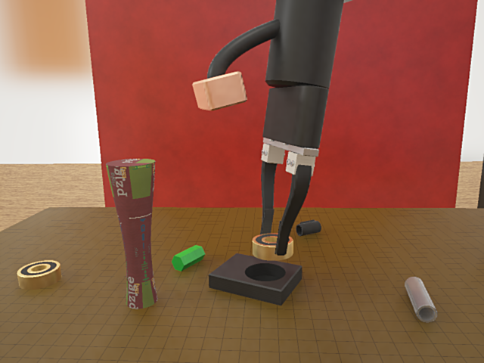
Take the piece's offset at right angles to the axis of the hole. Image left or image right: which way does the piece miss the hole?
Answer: Image right

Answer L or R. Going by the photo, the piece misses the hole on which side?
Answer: R
